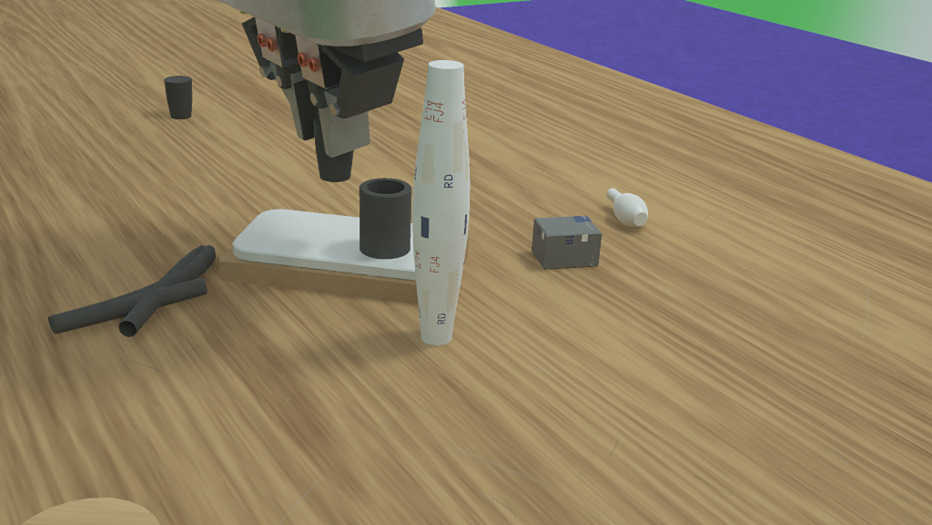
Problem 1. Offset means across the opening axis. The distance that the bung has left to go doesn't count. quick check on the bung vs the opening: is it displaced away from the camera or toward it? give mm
away from the camera, 5.8 mm
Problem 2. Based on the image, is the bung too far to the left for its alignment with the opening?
Yes
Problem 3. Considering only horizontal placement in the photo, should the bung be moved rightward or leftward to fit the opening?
It should be moved rightward.
